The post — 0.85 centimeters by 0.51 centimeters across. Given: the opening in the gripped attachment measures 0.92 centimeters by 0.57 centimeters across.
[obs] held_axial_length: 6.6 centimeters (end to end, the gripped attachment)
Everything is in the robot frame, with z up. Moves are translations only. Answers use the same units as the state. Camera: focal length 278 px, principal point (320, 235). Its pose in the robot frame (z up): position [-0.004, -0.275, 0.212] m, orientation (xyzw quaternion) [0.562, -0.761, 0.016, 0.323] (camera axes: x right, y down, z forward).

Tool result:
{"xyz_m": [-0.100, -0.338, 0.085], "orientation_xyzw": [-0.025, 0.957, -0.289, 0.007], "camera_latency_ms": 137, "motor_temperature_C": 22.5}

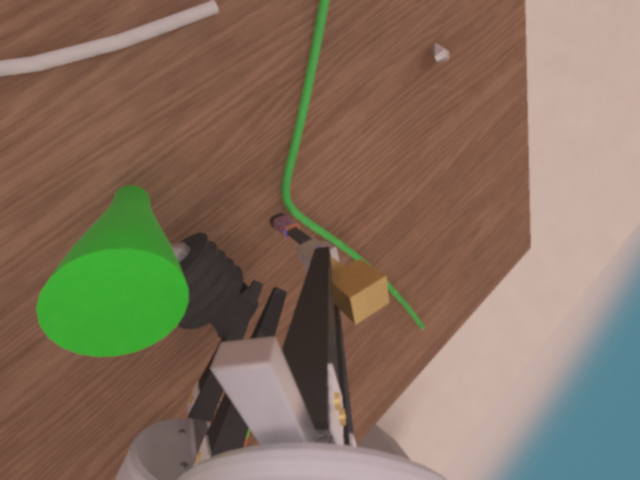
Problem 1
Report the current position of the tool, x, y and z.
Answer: [-0.100, -0.338, 0.085]
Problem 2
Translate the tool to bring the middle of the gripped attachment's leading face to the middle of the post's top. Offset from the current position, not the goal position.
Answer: [0.000, -0.004, -0.007]
